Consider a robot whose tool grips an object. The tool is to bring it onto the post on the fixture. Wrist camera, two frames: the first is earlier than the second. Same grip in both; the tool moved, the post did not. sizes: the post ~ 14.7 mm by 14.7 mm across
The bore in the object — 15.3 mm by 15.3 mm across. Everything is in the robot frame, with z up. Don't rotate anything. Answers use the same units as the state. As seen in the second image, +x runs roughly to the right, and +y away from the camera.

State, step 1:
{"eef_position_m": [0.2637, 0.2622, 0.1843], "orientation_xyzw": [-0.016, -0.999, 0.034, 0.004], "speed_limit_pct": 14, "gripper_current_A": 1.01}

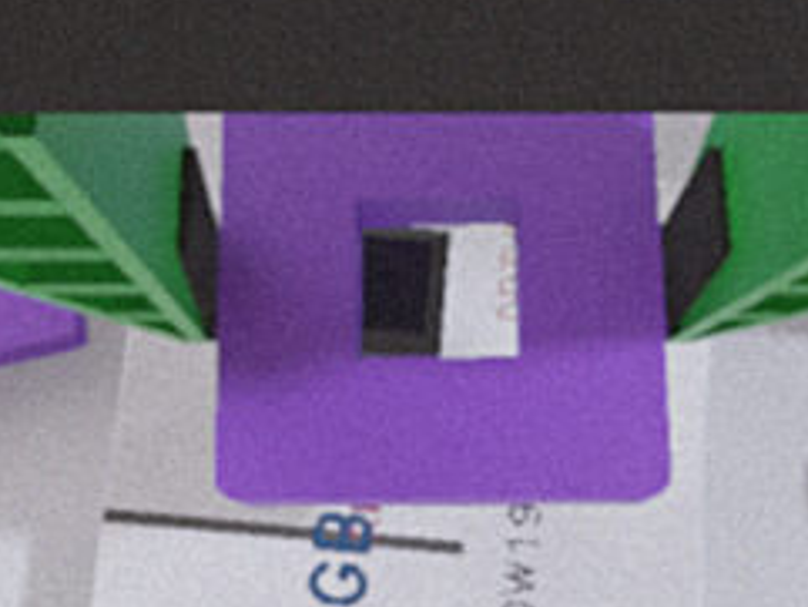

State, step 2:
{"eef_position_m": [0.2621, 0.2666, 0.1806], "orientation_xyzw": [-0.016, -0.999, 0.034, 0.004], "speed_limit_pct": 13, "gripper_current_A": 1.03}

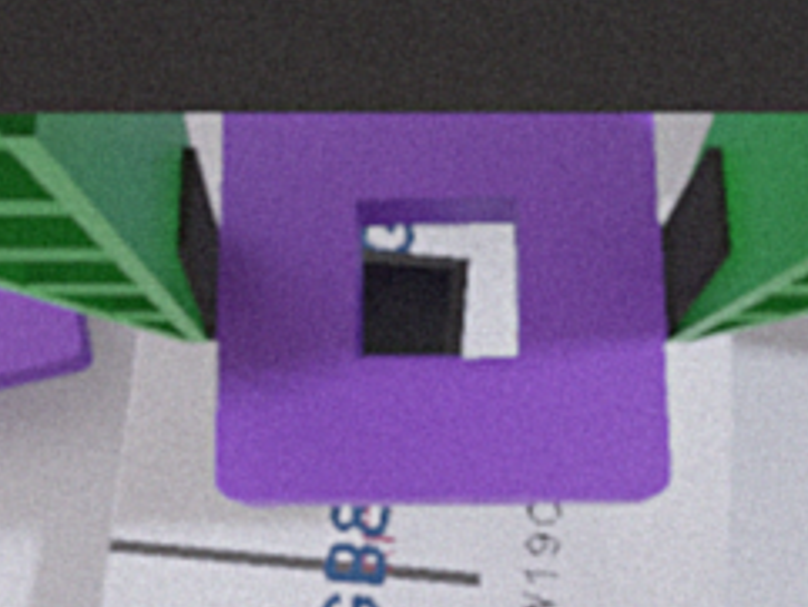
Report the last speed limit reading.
13%
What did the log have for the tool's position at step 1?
[0.2637, 0.2622, 0.1843]
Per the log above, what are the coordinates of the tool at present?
[0.2621, 0.2666, 0.1806]
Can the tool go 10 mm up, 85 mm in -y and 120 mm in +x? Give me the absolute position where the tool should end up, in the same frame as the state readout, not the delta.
[0.3821, 0.1816, 0.1906]
